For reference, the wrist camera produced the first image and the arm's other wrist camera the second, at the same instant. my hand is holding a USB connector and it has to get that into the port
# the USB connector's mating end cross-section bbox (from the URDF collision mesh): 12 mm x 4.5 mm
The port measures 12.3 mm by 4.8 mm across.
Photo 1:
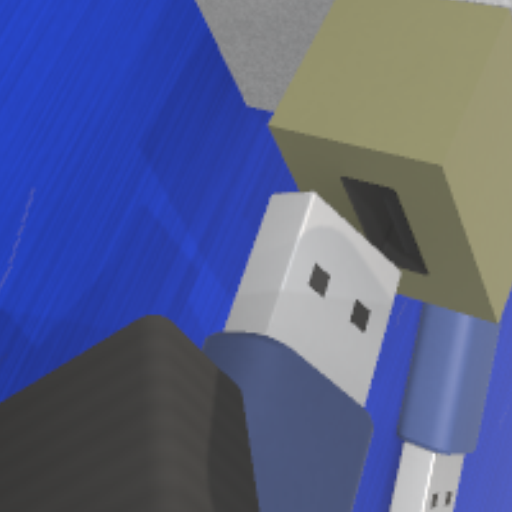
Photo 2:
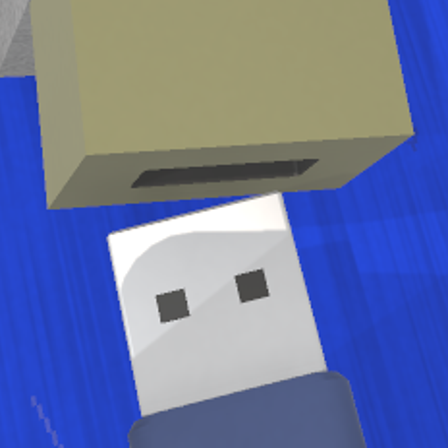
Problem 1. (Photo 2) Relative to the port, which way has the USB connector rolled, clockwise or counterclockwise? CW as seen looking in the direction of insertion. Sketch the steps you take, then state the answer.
Across its leading end, its midline runs from (110, 241) to (282, 197)
Matched to the port, that would run from (111, 232) to (278, 207)
So it's rolled about 20° counterclockwise
Final answer: Counterclockwise
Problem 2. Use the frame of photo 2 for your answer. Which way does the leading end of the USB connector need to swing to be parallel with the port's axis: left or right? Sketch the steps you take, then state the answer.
Leading end at (196, 219)
10 mm back along its center line: (230, 369)
If it were straight, that would be at (216, 374)
The difference has a component of 14.5 px right
At about 15.45 px/mm, that's 14.5 / 15.45 = 0.9 mm
Its tail end leans asin(0.9 / 10) = 5° that way, so its leading end points left
Final answer: Right
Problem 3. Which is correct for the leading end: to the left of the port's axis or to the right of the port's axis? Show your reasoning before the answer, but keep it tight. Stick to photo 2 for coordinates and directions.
Leading end at (196, 219), port at (224, 173)
Gap along the axis ≈ 2.4 mm
Pushed straight in, it lands at (191, 185)
Its miss has a component of 34.1 px left
Scale that way ≈ 14.72 px/mm
Offset = 34.1 / 14.72 = 2.3 mm
Final answer: Left
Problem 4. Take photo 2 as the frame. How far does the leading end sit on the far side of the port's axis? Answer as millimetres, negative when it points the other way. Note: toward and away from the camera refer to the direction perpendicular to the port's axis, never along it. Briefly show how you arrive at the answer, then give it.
Photo 2: leading end at (196, 219), port at (224, 173)
Photo 1: leading end at (337, 231), port at (385, 226)
Let g be the gap along the axis, d the offset away from photo 2's camera, and s the offset to the right in photo 2
s ≈ -2.3 mm
In photo 2 it looks 2.8 mm out along the axis: 0.98 g + 0.22 d = 2.8
In photo 1 it looks -3.1 mm across the axis (right is positive): -0.74 d + 0.67 s = -3.1
Solving: g = 2.4 mm, d = 2.1 mm
Final answer: 2.1
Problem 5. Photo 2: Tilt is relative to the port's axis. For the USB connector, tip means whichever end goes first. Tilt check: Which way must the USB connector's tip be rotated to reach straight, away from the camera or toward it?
The tip must be rotated 5° toward the camera.
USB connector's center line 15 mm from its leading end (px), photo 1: (279, 416)
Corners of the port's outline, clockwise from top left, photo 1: (338, 174), (395, 189), (430, 276), (376, 261)
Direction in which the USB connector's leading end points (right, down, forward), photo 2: [-0.21, -0.85, 0.49]
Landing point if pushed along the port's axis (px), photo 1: (349, 207)
